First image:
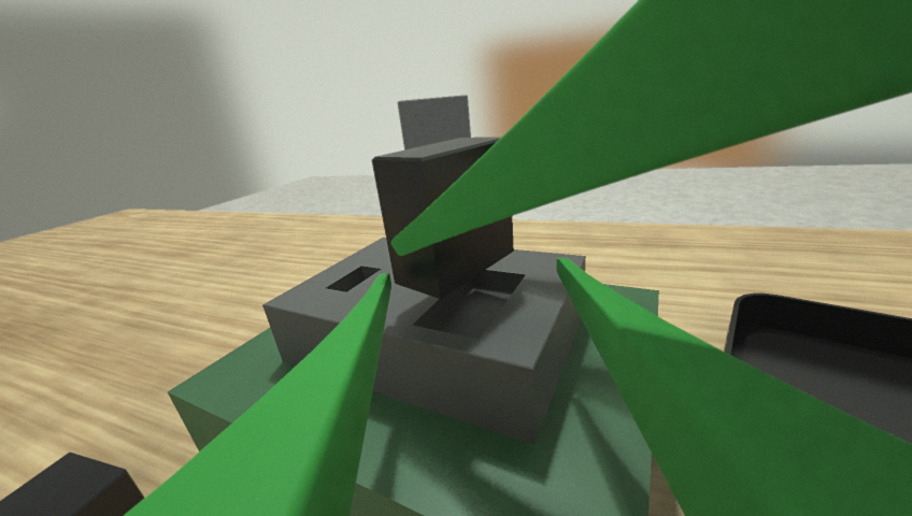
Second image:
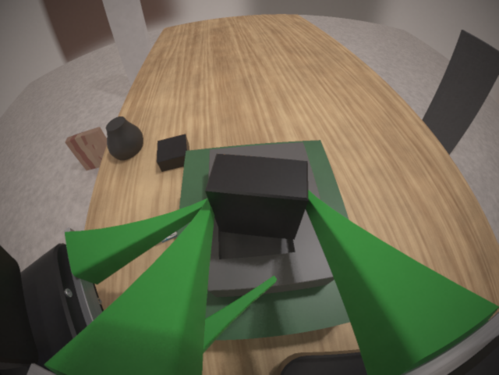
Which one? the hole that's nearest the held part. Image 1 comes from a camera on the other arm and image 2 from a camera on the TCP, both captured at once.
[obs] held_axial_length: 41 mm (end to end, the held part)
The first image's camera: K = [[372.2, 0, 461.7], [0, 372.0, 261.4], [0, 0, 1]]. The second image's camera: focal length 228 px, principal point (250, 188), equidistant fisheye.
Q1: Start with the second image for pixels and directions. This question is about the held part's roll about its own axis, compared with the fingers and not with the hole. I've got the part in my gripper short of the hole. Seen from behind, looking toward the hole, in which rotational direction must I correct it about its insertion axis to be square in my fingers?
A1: Counter-clockwise
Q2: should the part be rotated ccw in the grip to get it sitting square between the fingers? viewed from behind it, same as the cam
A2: yes
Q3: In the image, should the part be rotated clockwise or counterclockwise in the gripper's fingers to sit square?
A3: counterclockwise
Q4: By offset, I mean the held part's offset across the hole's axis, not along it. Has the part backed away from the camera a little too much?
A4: Yes
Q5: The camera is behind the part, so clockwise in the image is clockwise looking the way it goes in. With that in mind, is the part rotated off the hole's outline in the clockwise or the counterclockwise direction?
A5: It's rotated off in the clockwise direction.
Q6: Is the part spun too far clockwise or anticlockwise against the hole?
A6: clockwise
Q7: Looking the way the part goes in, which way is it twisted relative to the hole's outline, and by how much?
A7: Clockwise, 13°
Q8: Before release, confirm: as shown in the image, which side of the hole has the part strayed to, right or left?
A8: Right
